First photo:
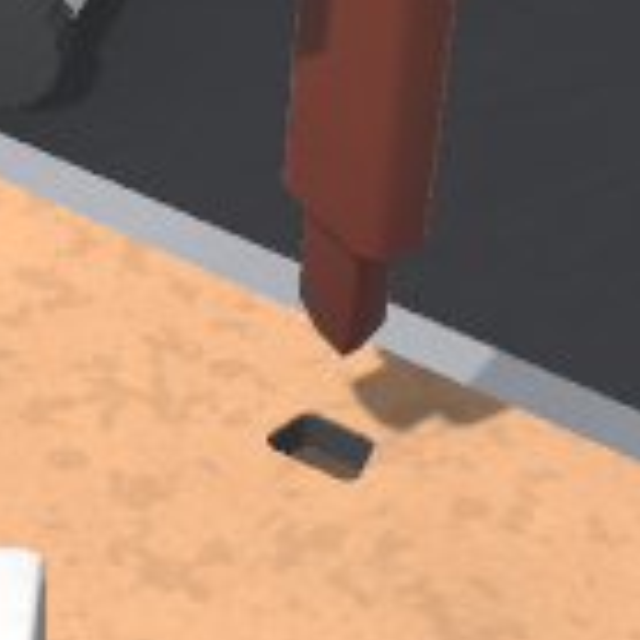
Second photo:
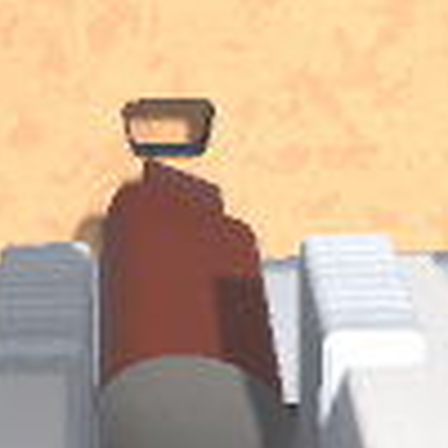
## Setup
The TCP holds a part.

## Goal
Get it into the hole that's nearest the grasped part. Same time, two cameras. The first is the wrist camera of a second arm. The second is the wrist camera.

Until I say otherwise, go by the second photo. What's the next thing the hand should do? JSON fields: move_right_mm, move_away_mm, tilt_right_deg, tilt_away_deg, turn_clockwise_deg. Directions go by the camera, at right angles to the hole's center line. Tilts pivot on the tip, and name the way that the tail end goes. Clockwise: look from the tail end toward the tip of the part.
{"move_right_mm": 0.0, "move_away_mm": -1.6, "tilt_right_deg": 0, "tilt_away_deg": 0, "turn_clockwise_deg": -24}
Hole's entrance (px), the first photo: (324, 444)
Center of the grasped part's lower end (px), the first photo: (341, 338)
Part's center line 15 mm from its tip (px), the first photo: (357, 175)
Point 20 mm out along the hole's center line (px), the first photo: (341, 235)
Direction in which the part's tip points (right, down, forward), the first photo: [-0.06, 0.75, 0.66]
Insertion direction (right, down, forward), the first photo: [-0.05, 0.75, 0.66]
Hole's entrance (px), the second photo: (168, 128)
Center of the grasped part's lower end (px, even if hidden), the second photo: (174, 182)
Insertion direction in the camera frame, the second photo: [0.00, -0.40, 0.92]
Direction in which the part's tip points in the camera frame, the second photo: [0.01, -0.41, 0.91]
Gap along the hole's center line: 9.3 mm
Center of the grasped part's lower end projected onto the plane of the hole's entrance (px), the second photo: (170, 145)
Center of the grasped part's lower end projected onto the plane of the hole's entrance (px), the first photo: (333, 432)
